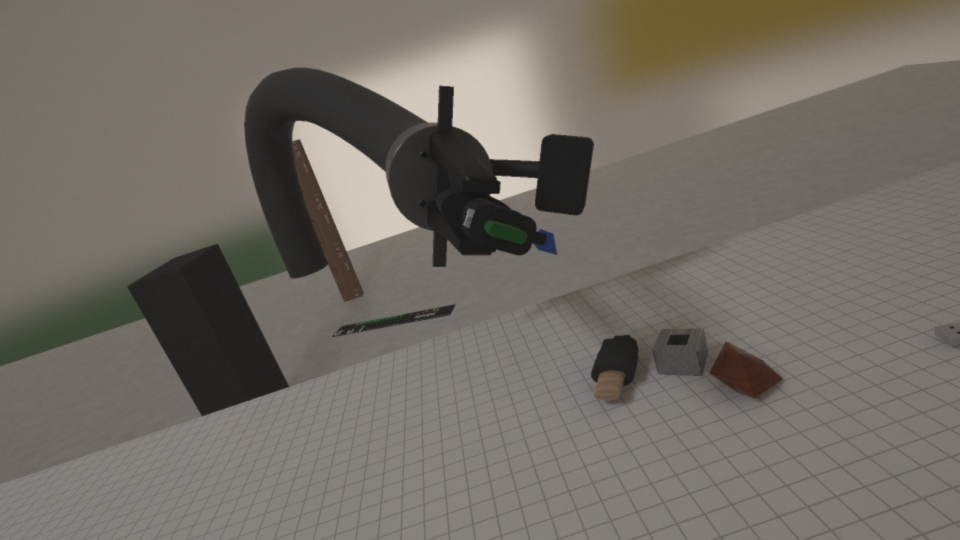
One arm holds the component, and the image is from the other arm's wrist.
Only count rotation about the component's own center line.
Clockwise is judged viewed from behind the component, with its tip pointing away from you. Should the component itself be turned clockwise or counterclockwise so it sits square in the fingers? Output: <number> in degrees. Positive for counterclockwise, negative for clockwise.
-14.6
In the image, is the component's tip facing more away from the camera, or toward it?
Toward
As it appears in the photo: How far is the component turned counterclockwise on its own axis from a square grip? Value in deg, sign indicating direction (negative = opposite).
-14.6
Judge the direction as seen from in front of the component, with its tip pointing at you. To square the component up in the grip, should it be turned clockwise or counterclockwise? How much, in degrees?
14.6° counterclockwise
